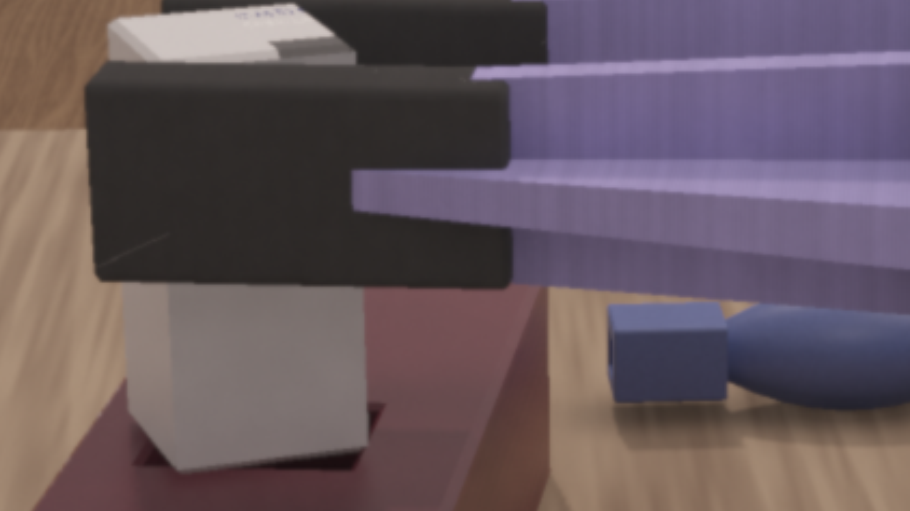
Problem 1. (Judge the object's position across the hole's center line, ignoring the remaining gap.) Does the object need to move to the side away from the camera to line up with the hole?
Yes
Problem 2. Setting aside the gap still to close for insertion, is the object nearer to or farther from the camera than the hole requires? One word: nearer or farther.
nearer
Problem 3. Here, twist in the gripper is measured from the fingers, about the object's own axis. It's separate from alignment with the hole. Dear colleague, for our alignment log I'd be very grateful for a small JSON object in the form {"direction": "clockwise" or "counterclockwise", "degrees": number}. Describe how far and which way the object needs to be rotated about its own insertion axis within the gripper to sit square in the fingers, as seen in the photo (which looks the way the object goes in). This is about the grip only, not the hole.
{"direction": "clockwise", "degrees": 25}
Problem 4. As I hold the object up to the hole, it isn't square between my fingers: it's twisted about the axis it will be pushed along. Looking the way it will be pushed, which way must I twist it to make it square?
Clockwise
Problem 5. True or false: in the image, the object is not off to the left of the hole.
False
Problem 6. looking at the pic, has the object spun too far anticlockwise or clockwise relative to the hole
anticlockwise
